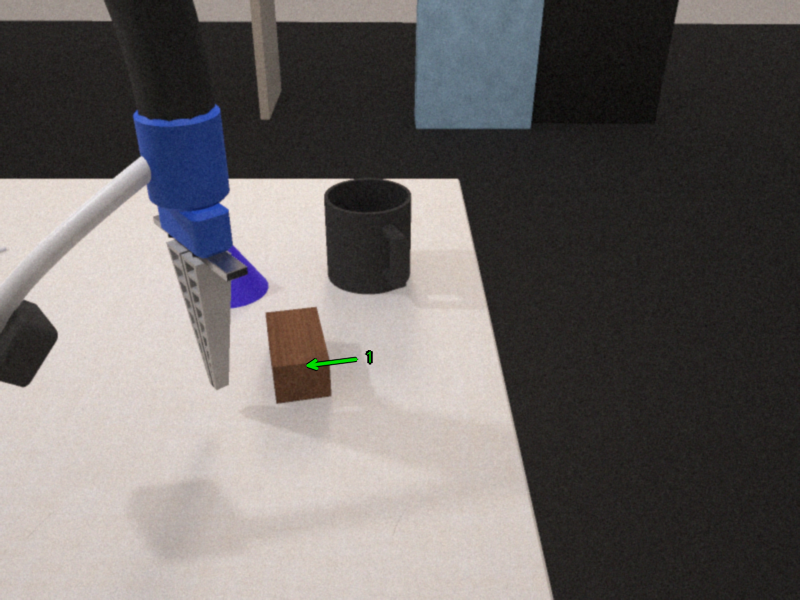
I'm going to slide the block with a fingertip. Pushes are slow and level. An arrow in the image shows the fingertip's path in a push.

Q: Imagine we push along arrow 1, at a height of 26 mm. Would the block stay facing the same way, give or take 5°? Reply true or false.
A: false
